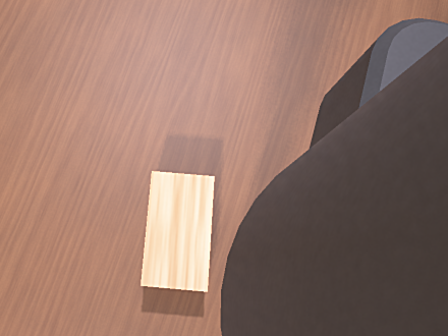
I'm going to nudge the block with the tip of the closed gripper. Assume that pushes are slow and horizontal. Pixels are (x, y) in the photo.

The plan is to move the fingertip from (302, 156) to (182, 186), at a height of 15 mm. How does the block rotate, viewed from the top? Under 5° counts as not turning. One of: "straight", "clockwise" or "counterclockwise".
counterclockwise
